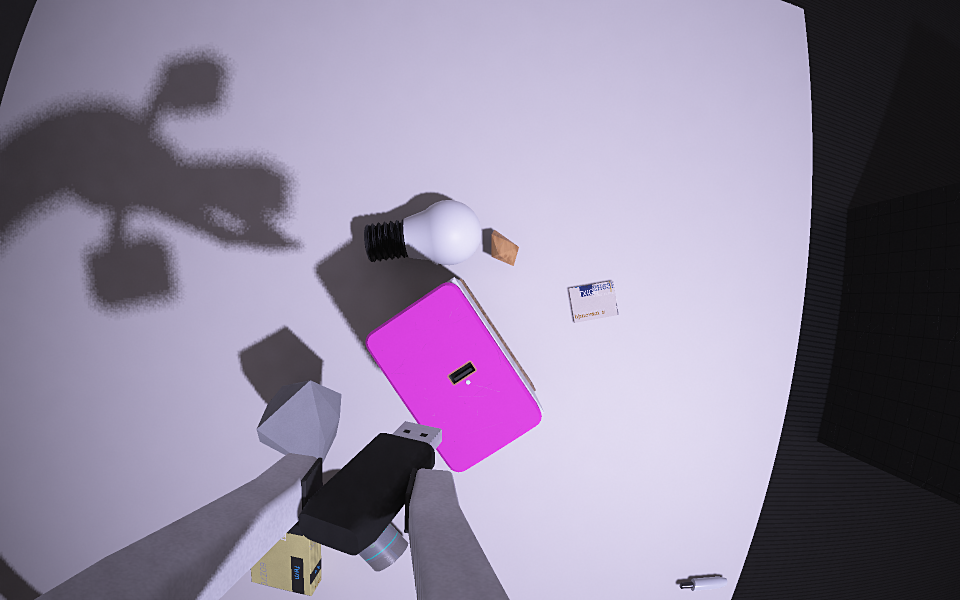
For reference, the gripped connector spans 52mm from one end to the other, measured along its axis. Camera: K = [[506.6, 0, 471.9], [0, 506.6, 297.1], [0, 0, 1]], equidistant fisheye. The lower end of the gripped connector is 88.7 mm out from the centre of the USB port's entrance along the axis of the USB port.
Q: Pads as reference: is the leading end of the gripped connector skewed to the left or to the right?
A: Right
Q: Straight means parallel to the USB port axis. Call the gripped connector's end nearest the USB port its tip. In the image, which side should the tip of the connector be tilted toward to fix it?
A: Left
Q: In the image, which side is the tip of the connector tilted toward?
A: Right
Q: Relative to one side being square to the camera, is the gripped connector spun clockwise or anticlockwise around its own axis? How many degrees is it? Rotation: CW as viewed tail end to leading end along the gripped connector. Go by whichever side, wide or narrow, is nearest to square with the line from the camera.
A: Anticlockwise, 36 degrees
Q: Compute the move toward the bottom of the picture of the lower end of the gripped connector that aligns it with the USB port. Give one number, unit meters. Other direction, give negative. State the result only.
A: -0.004
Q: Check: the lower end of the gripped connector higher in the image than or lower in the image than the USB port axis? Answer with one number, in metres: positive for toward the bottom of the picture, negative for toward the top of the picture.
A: +0.004
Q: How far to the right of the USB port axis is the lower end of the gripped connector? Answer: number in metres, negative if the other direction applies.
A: -0.007
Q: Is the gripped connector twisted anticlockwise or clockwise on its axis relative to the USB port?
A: Clockwise
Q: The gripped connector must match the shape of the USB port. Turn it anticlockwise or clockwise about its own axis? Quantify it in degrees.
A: Anticlockwise, 38 degrees
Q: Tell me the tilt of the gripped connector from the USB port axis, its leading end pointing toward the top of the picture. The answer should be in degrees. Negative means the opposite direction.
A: +13
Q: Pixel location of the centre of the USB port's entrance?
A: (462,373)
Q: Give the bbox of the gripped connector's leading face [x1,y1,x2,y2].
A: [404, 420, 442, 441]
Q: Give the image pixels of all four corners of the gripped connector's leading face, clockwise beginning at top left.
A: (404,420), (442,428), (442,441), (405,433)
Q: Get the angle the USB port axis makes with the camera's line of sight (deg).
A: 9 degrees
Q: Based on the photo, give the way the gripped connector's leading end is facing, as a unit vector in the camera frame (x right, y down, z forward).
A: [0.32, -0.22, 0.92]
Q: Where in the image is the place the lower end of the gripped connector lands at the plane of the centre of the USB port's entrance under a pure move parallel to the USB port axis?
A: (447,381)
